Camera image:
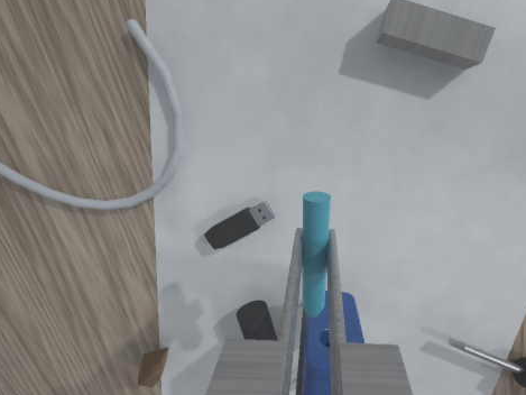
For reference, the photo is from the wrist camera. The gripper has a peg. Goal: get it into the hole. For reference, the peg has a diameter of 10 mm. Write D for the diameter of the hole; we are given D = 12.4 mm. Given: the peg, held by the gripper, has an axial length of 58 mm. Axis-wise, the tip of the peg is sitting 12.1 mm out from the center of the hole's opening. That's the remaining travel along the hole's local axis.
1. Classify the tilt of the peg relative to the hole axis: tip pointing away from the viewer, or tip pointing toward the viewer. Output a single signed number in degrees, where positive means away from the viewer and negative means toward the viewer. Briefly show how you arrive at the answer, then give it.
If it were straight, the peg would be seen about 54° from end-on
It's seen about 43° from end-on
Its back end leans 54 - 43 = 11° toward the viewer, so its tip points away from the viewer
=> 11
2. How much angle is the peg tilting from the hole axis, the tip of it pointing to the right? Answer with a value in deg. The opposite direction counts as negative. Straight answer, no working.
3
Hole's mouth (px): (332, 338)
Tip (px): (312, 314)
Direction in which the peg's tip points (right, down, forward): [-0.03, 0.89, 0.46]
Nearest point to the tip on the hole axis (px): (335, 316)
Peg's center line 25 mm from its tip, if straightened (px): (318, 264)
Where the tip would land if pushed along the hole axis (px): (310, 336)
